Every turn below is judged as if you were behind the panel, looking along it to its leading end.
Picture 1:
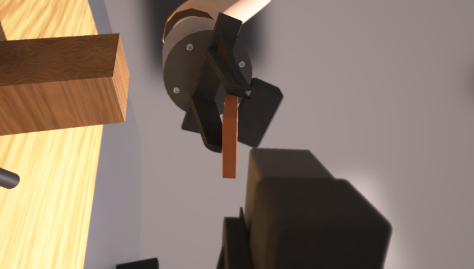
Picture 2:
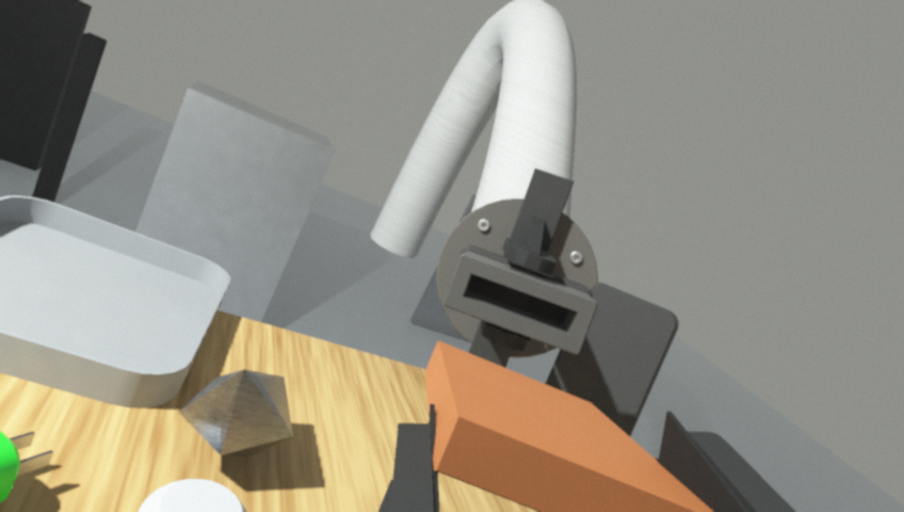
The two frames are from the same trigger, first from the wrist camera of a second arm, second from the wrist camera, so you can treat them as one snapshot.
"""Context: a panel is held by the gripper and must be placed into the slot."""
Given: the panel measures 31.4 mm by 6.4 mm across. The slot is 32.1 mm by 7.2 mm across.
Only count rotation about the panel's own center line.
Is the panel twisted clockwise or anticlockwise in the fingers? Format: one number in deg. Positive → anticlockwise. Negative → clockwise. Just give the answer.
-20

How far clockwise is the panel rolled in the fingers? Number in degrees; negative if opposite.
20
